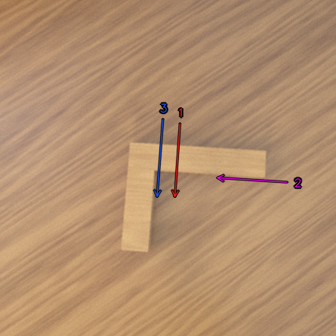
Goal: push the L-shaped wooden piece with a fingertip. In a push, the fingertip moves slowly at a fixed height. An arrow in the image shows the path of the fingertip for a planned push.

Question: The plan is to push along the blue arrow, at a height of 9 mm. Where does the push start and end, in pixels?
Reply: From (162, 119) to (157, 196)

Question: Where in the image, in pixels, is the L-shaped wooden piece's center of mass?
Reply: (176, 178)

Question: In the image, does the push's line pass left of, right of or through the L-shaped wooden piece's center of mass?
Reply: Left of it

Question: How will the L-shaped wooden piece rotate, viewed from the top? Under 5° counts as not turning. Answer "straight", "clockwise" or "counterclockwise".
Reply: counterclockwise
